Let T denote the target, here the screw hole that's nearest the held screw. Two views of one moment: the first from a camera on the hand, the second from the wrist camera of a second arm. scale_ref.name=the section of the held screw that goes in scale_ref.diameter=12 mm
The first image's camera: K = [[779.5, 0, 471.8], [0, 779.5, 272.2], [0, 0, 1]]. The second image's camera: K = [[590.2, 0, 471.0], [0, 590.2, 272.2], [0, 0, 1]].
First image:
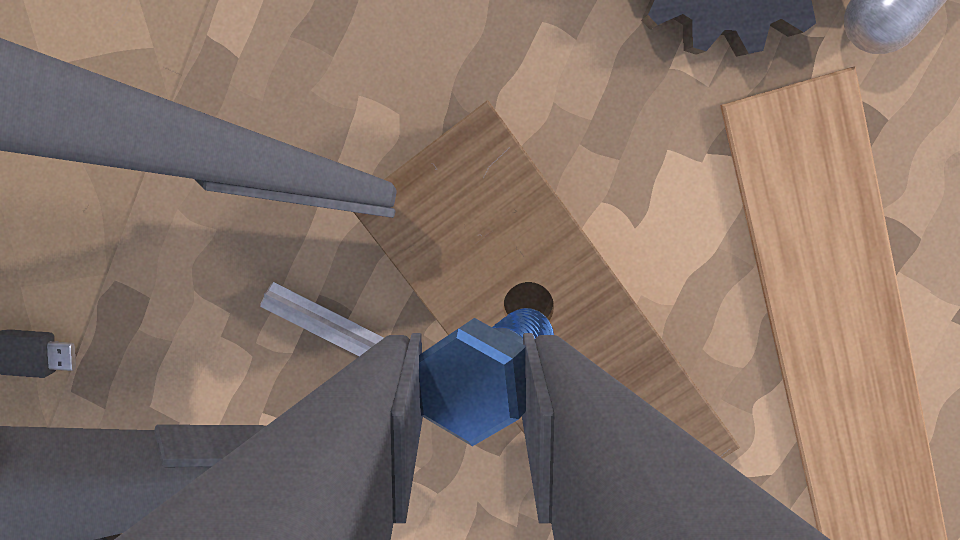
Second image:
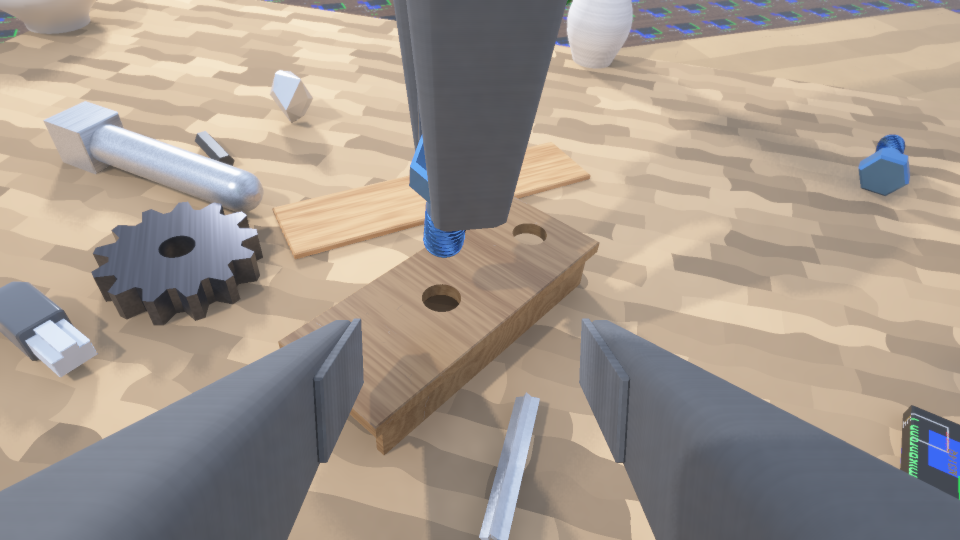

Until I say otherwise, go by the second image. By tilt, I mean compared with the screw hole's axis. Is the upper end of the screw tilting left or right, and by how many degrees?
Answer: Right, 3 degrees

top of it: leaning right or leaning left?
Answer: right

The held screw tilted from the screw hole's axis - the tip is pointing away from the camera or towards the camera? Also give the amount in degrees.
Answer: away, 18°

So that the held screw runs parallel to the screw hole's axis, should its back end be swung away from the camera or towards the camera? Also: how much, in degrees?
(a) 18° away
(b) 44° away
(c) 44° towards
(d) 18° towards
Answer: a
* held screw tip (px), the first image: [528, 333]
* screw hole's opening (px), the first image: [528, 306]
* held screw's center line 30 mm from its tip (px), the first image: [478, 377]
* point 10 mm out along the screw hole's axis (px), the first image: [528, 317]
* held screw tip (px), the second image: [443, 241]
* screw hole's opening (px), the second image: [441, 297]
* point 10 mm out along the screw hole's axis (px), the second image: [442, 274]
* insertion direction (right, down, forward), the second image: [-0.05, 0.74, 0.67]
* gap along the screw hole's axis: 23.1 mm
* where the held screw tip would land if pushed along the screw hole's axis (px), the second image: [441, 297]
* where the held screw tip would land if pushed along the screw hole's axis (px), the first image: [528, 306]

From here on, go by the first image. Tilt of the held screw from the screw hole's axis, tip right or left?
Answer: right

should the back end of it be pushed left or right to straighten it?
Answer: right
